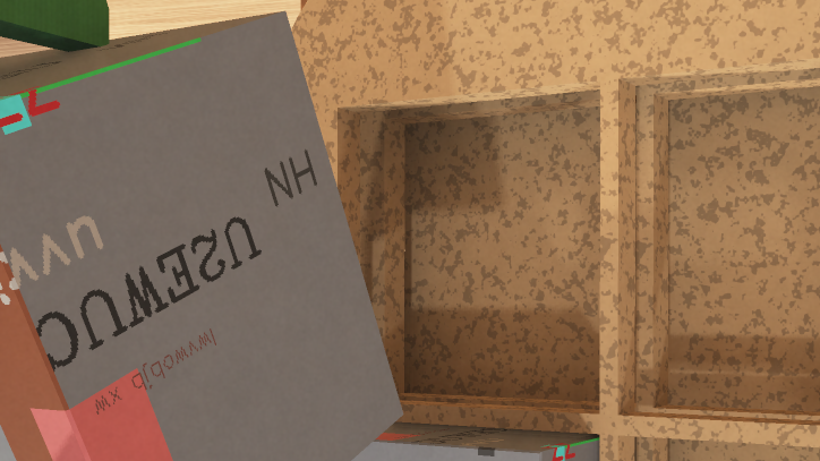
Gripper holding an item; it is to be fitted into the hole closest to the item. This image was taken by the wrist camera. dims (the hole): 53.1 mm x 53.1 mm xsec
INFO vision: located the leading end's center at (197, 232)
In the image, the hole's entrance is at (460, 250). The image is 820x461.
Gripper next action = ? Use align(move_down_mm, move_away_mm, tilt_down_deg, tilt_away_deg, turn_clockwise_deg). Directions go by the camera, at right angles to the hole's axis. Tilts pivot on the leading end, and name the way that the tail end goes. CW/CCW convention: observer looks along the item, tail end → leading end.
align(-0.3, -7.2, -25, 1, 0)
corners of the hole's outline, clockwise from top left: (337, 107), (600, 80), (599, 414), (336, 400)
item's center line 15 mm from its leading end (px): (109, 277)
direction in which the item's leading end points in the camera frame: [0.43, -0.42, 0.80]
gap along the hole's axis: 51.4 mm
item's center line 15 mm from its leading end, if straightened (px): (101, 224)
